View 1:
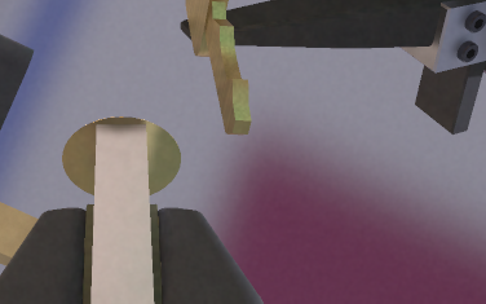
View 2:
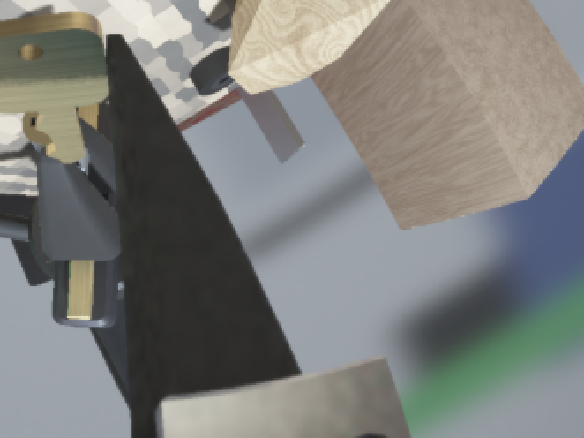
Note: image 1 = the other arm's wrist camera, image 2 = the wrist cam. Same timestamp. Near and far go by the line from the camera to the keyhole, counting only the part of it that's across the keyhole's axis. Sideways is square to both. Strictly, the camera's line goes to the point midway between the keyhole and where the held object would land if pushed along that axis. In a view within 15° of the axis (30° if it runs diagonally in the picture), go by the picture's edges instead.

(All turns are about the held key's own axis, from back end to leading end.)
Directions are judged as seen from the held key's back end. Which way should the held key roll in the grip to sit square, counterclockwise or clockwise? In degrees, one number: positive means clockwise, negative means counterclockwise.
3

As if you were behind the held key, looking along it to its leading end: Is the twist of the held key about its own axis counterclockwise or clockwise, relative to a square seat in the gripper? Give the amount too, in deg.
3 degrees counterclockwise

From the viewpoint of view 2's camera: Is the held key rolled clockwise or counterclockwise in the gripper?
Counterclockwise
